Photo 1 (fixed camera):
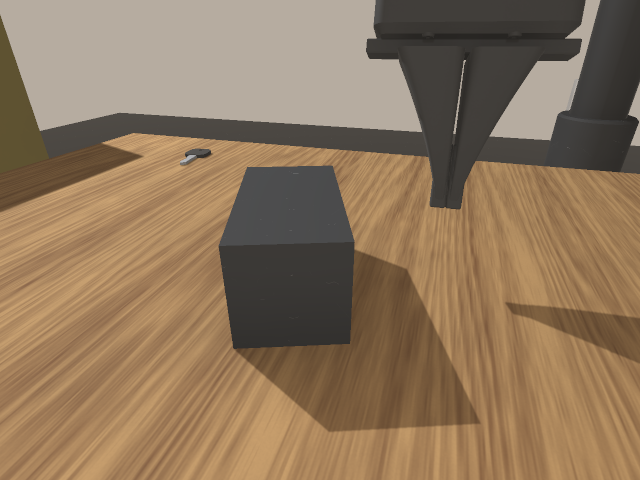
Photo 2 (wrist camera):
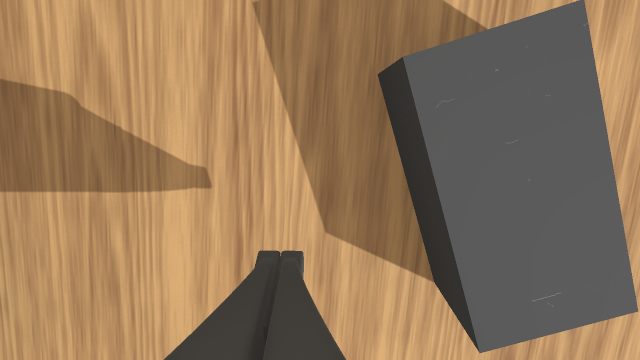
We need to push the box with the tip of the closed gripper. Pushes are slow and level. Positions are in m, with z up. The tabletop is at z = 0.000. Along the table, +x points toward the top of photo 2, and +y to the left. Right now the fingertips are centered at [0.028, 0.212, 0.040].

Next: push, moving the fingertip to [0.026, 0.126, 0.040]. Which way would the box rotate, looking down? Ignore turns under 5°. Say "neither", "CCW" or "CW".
CCW
